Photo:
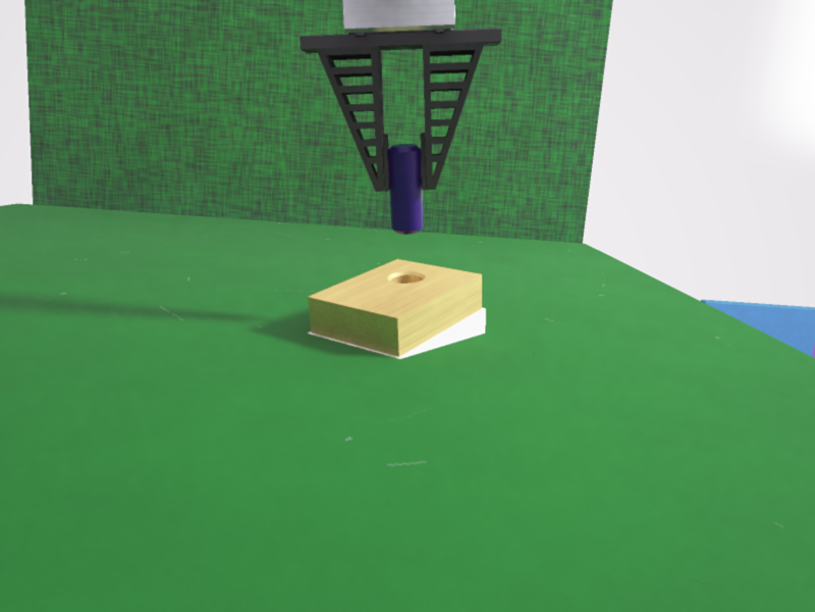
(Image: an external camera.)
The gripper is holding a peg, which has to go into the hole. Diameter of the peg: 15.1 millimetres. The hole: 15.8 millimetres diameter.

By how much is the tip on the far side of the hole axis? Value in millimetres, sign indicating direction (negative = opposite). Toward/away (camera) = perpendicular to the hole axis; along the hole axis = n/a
1.2

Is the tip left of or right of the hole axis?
right

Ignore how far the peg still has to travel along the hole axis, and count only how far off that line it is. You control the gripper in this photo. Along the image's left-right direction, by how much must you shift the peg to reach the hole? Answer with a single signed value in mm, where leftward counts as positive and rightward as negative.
+1.3 mm

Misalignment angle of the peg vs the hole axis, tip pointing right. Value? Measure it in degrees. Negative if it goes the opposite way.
0
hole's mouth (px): (406, 277)
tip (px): (407, 231)
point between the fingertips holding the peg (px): (405, 189)
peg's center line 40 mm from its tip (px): (404, 145)
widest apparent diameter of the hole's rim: 32 px
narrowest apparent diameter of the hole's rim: 10 px
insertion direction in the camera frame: [0.04, 0.93, 0.36]
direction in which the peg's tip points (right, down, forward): [0.04, 0.93, 0.36]
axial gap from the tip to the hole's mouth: 22.6 mm
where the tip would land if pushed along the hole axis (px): (409, 276)
